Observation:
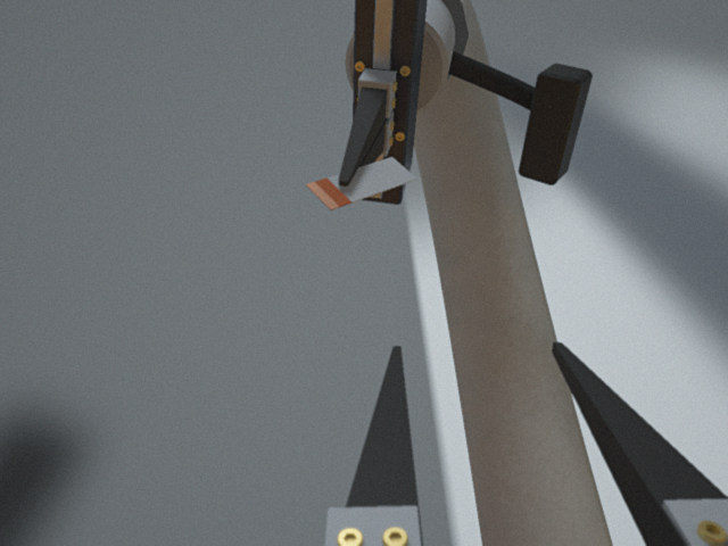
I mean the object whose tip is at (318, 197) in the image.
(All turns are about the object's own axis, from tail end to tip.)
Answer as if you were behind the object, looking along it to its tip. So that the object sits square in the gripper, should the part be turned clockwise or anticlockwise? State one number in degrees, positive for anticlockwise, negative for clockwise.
-12
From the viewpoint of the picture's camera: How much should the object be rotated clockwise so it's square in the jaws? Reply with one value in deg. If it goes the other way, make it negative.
-12
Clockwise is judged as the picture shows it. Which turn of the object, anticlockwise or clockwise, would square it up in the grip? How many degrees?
12 degrees anticlockwise
